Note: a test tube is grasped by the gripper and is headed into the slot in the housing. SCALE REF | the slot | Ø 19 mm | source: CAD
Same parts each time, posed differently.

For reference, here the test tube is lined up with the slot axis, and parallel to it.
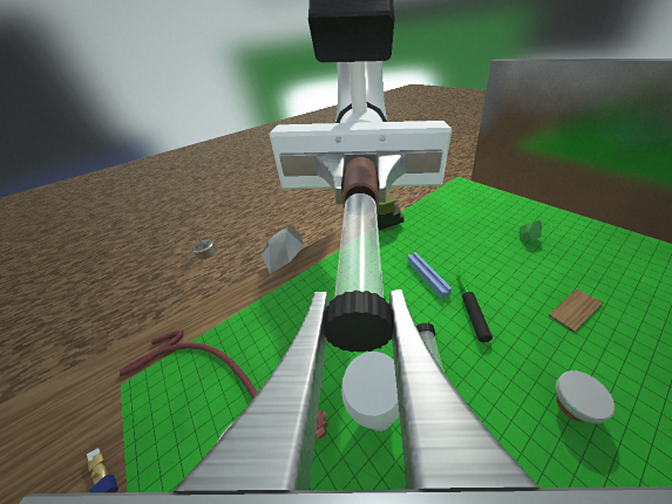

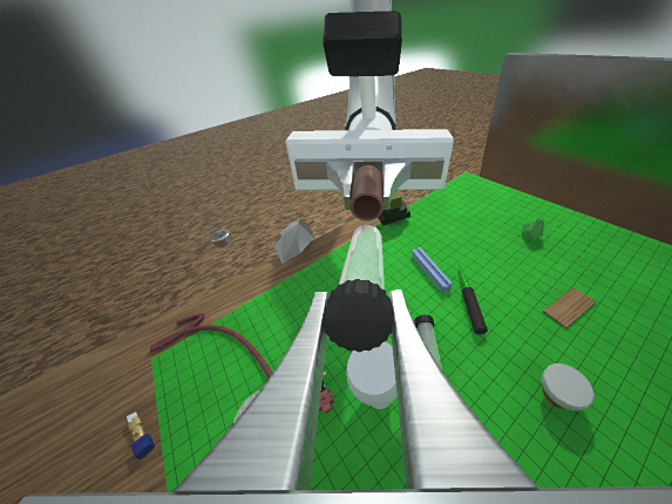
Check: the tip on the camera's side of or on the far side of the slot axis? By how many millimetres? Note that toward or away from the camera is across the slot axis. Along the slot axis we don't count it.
far side, 6.4 mm
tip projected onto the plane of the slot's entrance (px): (368, 215)
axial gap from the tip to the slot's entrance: 25.7 mm

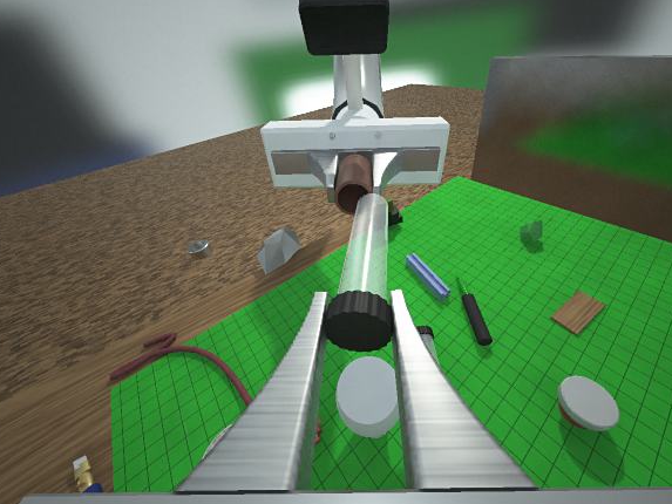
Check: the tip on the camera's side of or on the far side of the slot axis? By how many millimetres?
far side, 4.3 mm
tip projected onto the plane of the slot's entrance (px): (372, 205)
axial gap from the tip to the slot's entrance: 1.9 mm

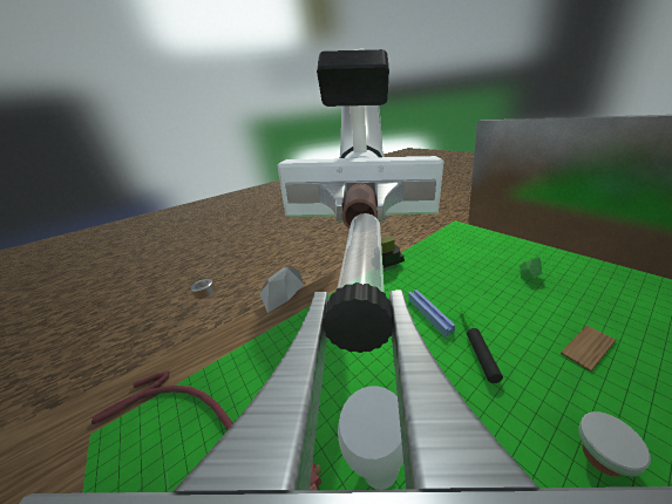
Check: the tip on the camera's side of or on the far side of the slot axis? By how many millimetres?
far side, 3.3 mm
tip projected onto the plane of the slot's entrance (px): (365, 221)
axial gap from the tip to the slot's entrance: 9.6 mm
